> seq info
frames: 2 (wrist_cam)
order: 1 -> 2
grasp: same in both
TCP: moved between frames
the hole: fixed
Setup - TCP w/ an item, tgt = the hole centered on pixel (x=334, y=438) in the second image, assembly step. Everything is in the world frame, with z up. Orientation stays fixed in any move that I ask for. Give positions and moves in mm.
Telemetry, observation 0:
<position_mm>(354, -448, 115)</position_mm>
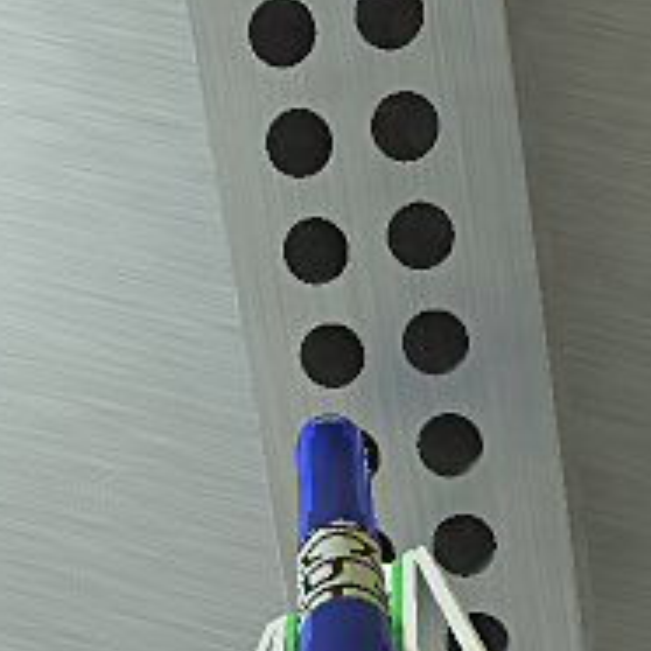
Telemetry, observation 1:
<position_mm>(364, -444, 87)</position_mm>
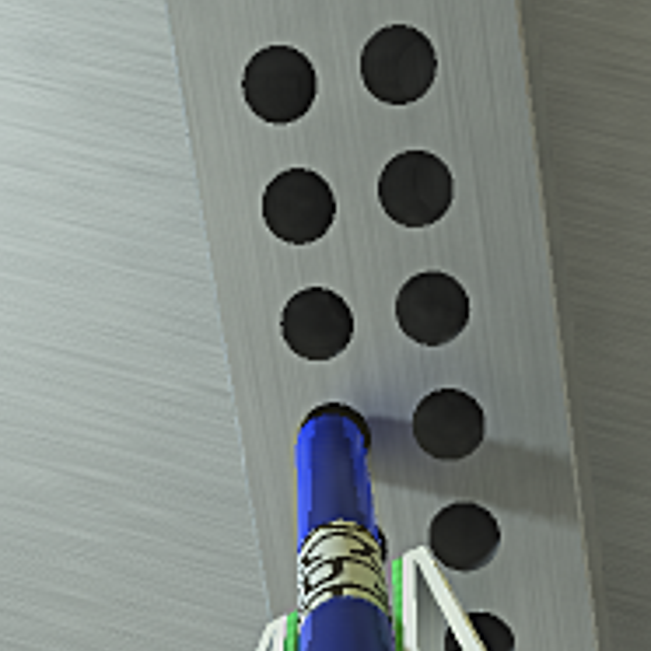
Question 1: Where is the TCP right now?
(364, -444, 87)
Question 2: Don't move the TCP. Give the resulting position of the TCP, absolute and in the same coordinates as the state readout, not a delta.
(364, -444, 87)
